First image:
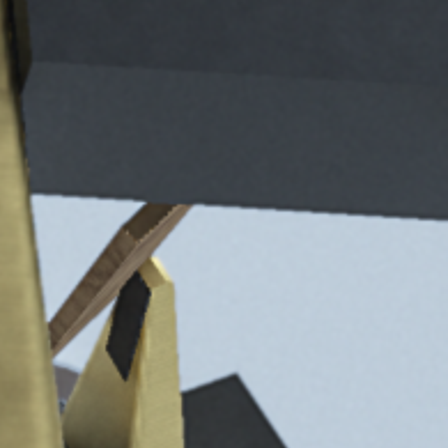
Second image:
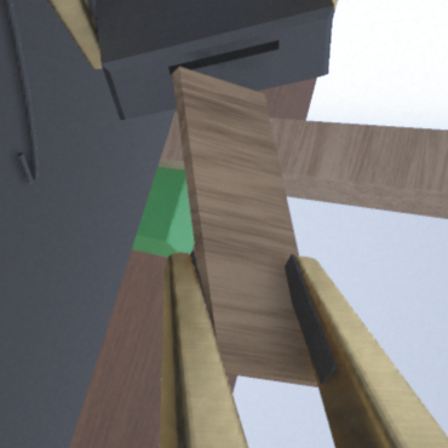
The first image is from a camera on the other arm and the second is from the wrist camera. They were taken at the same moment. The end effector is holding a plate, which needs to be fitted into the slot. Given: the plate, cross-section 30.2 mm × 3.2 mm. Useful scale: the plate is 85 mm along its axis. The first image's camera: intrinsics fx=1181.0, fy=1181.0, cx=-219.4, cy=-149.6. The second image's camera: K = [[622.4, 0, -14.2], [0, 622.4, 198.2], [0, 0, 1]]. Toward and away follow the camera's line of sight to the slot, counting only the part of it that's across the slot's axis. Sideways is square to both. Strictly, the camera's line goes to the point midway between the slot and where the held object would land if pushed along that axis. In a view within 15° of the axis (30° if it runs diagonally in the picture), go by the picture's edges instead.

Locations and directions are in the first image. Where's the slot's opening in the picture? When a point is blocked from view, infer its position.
(230, 162)

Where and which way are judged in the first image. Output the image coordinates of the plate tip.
(195, 171)

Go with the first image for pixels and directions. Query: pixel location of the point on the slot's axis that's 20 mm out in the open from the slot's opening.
(190, 224)

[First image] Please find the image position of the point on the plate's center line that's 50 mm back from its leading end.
(104, 284)

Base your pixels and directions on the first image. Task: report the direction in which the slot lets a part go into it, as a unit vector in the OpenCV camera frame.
[0.02, -0.67, -0.74]

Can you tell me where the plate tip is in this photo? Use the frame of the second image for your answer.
(219, 83)

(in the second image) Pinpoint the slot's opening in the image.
(222, 58)

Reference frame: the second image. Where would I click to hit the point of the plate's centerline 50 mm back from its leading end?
(246, 238)

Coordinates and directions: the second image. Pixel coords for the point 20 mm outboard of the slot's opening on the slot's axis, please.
(235, 110)

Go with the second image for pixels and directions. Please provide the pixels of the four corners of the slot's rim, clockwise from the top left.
(168, 66), (279, 39), (279, 49), (170, 75)

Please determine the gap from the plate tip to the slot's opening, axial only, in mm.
7.3 mm

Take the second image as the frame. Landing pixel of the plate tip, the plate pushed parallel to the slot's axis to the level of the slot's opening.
(215, 65)

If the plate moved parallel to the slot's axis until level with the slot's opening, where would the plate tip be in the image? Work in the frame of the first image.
(210, 147)

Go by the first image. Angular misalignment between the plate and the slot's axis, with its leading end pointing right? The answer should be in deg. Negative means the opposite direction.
+4

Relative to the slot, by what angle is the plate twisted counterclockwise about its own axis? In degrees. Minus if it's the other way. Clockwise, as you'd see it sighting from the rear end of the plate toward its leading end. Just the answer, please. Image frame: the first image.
-43

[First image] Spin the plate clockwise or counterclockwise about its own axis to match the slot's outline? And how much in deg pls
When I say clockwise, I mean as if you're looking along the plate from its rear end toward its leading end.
counterclockwise, 43°

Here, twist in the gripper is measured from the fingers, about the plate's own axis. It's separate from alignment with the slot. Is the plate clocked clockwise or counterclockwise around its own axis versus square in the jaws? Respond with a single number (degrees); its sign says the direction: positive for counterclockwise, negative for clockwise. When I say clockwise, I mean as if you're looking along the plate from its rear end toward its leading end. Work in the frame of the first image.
-22

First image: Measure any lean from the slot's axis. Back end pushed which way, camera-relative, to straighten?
Toward the camera.

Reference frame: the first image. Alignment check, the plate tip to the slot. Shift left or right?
right

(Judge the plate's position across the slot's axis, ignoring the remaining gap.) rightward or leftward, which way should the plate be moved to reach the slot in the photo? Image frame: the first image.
rightward

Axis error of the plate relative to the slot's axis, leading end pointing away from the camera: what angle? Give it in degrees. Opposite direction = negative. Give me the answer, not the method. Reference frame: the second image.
-3

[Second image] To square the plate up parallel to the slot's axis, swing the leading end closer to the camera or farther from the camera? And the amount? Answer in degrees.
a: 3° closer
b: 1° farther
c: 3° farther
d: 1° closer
c

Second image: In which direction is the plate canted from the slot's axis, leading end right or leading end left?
right

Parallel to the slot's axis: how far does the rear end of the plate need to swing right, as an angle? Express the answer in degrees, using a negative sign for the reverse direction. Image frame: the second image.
+2
